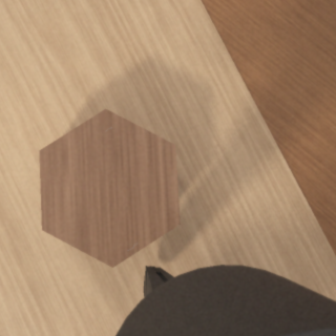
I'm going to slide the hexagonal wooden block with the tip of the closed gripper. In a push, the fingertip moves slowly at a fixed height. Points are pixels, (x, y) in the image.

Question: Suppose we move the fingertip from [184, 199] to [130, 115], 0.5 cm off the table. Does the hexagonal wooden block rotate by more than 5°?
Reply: Yes.

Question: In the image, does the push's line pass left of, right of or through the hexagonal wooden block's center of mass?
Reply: Right of it

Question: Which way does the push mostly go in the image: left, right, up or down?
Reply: up
